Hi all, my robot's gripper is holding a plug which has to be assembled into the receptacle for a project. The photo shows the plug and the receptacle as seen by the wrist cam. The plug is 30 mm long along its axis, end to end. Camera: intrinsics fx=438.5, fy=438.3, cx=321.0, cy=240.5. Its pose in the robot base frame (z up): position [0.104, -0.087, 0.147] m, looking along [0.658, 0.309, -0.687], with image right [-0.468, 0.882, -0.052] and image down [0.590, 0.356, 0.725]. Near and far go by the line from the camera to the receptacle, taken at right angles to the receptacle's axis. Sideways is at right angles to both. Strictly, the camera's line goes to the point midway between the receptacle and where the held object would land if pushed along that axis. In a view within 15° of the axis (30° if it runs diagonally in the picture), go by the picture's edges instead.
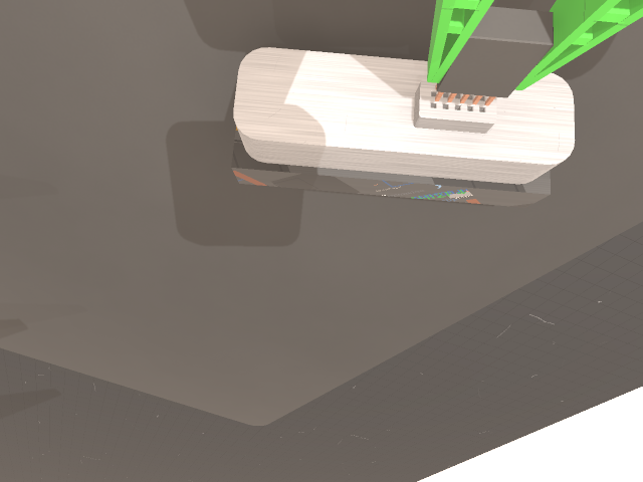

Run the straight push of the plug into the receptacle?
Yes. It's lined up and straight, so guide it straight in.

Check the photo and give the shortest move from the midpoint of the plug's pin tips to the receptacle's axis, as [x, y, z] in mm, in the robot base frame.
[0.0, 0.0, 0.0]

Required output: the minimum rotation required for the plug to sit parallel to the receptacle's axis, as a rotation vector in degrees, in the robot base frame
[0, 0, 0]

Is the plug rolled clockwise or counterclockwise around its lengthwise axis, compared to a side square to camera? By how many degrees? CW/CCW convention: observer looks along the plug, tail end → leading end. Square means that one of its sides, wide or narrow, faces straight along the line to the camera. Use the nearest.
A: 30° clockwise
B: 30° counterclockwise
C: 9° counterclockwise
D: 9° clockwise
B

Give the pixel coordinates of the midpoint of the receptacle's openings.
(458, 101)

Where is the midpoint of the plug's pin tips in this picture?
(462, 96)

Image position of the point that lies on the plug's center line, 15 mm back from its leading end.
(483, 64)

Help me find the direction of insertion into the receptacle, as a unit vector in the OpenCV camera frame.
[-0.03, 0.18, 0.98]

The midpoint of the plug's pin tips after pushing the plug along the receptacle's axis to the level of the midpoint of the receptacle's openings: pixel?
(458, 101)

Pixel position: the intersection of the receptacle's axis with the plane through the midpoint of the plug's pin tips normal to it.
(462, 96)
